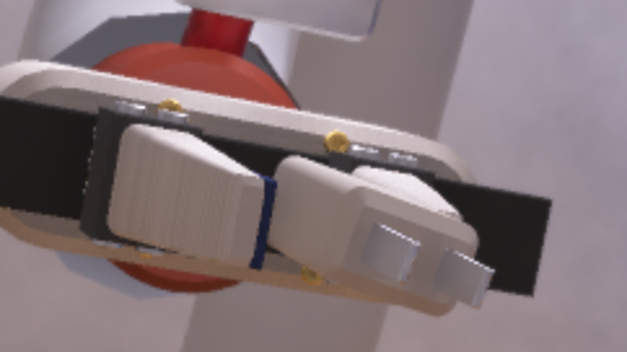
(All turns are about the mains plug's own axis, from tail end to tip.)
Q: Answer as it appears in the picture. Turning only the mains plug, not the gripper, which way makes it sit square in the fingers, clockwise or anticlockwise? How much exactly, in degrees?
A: 10° anticlockwise

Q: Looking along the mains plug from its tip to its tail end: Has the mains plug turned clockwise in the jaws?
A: yes

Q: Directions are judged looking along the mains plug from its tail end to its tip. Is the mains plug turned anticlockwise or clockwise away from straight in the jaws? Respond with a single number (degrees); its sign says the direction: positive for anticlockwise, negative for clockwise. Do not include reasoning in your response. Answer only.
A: 10
